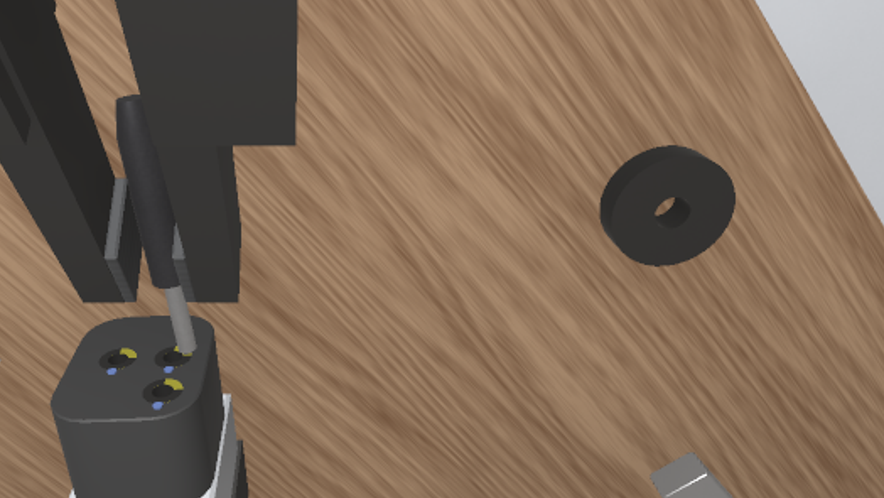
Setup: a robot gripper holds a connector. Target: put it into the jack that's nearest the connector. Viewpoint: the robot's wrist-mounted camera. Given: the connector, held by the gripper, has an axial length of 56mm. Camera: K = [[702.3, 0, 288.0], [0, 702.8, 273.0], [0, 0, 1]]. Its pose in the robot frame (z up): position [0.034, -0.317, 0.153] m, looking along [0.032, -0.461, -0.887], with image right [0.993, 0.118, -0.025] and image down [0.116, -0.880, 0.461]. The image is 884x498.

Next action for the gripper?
Tilt the connector's rear end 4° to the right, pivoting on its tip. Move the connector 3.5 mm to the left and 1.3 mm further from the camera. Then slide it straight in.

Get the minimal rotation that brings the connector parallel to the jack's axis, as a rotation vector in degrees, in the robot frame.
[0, 0, -4]

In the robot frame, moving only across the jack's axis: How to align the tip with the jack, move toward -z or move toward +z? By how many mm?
0.4 mm -z

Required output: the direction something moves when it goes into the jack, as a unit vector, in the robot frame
[0.18, -0.98, 0.00]

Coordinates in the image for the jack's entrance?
(172,357)

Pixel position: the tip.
(188,350)

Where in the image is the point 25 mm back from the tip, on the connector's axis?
(164,248)

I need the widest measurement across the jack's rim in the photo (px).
20

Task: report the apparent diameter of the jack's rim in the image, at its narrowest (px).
11

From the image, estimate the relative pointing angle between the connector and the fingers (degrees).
35

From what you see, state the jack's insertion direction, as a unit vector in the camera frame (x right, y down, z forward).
[0.06, 0.89, 0.46]

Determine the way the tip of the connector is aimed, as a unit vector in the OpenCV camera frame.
[0.13, 0.88, 0.46]

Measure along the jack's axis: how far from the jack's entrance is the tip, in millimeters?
1.8 mm

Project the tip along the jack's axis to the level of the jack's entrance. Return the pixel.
(189,357)

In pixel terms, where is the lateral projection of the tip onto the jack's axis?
(171,350)

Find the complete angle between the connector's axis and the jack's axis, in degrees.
4

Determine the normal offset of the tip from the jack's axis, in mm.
3.7
